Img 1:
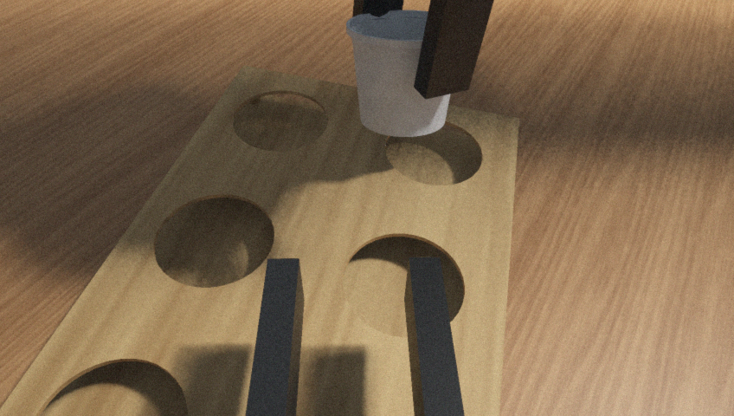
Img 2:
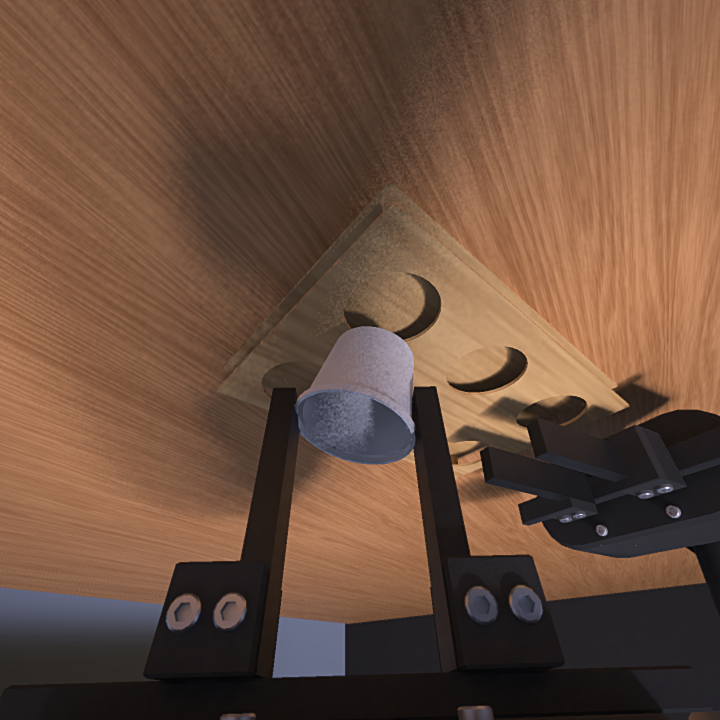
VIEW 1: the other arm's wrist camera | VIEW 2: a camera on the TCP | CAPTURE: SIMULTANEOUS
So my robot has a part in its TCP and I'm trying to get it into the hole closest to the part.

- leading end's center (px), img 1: (402, 118)
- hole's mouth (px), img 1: (433, 150)
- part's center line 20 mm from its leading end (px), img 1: (405, 59)
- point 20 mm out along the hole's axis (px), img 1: (443, 104)
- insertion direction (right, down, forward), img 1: [-0.06, 0.66, 0.75]
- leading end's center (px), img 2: (373, 357)
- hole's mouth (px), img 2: (392, 311)
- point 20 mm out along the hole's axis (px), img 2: (398, 355)
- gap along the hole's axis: 12.1 mm
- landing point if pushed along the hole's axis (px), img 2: (371, 332)
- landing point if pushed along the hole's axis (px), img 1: (398, 145)
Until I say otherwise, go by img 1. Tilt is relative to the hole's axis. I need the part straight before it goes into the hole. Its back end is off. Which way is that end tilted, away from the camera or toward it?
Away from the camera.
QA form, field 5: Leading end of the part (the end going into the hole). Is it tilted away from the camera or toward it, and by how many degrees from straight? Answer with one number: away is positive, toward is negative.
-14.8°
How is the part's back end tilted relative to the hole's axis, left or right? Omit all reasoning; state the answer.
left
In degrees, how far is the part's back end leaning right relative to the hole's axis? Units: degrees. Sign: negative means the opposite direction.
-5.7
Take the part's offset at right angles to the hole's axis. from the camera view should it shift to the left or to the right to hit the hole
to the right
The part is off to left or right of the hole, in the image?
Left
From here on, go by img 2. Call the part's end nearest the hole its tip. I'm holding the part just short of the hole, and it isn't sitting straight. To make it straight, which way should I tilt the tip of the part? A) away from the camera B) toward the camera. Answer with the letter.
B
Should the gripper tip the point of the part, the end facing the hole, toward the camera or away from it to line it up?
Toward the camera
